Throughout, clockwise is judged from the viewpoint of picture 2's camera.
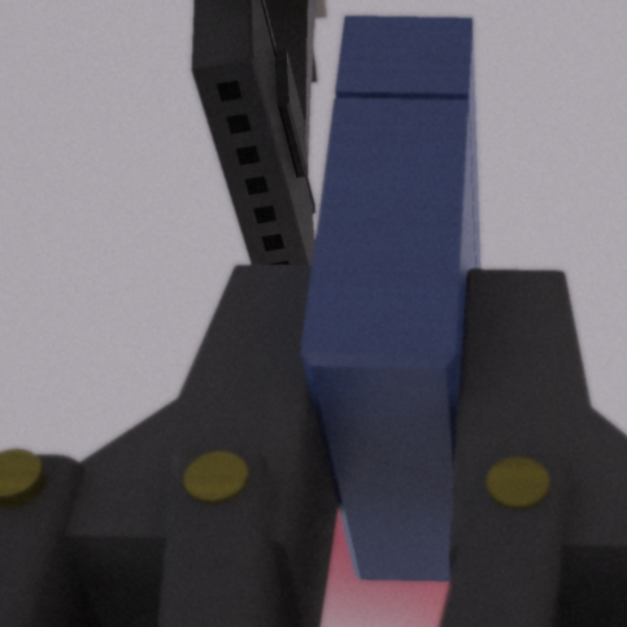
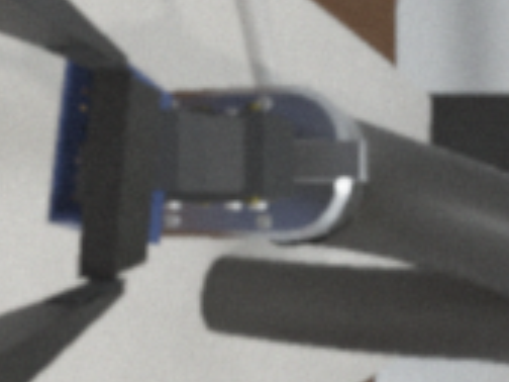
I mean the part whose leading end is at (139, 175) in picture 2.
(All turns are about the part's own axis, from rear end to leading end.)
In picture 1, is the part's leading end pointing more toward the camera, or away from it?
Toward
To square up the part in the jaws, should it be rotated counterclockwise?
Yes
